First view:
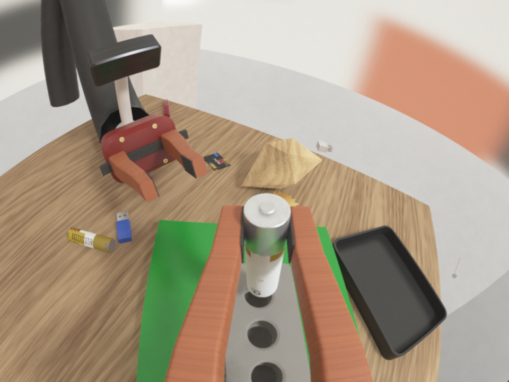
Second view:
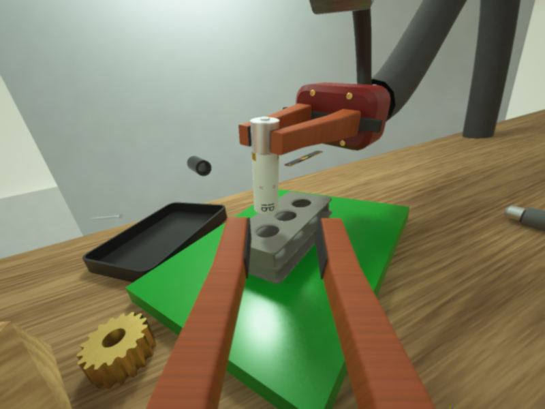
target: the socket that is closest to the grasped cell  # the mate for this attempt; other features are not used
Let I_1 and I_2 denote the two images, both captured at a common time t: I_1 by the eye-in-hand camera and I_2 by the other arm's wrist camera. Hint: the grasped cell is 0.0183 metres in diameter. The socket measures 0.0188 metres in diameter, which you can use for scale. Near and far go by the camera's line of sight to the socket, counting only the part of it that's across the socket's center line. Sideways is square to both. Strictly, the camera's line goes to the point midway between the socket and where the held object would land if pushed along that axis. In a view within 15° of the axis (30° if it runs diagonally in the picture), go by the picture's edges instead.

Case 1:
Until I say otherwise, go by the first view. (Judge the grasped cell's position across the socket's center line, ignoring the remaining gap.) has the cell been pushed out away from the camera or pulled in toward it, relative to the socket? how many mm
pulled in toward the camera, 1 mm

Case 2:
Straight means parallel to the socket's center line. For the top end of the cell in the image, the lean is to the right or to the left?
left

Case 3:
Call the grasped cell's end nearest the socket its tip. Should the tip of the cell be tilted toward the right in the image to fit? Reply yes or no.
no

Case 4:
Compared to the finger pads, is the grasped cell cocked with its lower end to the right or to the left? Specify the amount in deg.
0°

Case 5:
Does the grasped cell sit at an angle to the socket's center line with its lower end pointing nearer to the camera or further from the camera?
further

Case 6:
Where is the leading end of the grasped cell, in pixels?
[262, 283]

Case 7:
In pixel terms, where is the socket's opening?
[258, 294]

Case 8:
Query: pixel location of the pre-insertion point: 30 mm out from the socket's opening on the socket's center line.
[267, 273]

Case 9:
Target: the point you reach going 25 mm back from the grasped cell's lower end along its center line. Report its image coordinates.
[263, 262]

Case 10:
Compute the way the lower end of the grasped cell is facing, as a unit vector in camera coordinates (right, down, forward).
[-0.01, 0.73, 0.68]

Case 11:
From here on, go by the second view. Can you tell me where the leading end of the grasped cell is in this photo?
[266, 208]

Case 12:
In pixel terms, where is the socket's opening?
[267, 230]

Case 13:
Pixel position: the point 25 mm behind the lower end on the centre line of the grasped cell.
[265, 178]

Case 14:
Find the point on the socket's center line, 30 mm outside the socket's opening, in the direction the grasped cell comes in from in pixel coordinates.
[262, 195]

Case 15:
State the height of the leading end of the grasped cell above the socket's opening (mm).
19

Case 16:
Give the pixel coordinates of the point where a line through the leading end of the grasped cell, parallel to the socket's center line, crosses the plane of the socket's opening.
[269, 229]

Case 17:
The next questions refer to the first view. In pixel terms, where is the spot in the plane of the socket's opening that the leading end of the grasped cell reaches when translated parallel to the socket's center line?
[256, 295]
